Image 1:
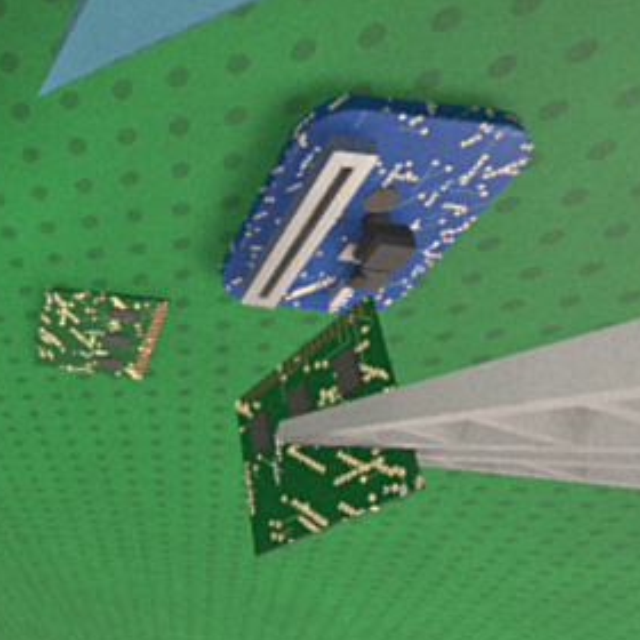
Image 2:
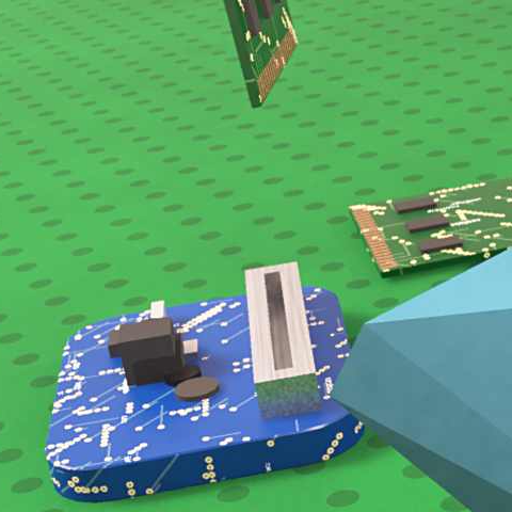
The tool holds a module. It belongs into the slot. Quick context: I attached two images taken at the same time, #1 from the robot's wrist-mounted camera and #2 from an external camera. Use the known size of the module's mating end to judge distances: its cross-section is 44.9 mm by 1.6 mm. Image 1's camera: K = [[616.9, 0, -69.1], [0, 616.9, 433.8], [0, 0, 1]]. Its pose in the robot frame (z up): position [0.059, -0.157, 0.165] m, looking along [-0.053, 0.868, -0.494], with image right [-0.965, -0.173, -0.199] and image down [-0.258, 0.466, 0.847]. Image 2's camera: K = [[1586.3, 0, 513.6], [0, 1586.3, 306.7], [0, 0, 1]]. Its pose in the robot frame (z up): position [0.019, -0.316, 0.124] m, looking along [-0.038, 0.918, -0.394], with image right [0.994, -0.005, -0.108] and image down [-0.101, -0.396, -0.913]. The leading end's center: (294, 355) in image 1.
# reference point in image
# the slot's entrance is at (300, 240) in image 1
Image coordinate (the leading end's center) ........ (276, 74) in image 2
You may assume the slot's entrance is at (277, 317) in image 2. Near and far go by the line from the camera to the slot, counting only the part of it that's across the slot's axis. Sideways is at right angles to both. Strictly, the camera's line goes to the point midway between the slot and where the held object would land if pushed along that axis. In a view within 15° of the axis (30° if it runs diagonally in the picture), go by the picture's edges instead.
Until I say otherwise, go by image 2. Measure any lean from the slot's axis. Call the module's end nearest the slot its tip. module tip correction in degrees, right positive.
-5

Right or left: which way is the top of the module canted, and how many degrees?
Left, 5 degrees

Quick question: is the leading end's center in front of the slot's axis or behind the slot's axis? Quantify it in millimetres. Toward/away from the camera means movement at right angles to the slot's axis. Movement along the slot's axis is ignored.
3.7 mm in front

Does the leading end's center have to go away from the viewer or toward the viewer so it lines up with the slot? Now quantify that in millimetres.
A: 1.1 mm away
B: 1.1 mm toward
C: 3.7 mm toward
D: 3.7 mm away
D

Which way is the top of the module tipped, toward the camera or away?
away

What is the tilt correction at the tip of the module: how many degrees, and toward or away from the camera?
3° away from the camera

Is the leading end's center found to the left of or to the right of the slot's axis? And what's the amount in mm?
7.3 mm right

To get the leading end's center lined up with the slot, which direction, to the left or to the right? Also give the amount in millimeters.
7.3 mm left

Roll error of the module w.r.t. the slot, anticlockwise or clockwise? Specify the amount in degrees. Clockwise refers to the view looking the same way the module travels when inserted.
10° clockwise
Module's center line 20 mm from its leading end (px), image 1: (308, 428)
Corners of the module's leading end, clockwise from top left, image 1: (235, 399), (364, 295), (371, 296), (241, 400)
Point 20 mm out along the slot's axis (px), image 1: (307, 292)
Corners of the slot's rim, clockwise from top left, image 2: (263, 273), (279, 271), (293, 367), (274, 370)
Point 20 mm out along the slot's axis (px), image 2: (258, 214)
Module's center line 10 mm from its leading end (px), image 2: (261, 16)
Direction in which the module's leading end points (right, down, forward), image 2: [0.20, 0.91, 0.36]
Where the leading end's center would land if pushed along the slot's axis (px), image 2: (318, 317)
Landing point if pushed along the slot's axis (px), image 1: (279, 226)
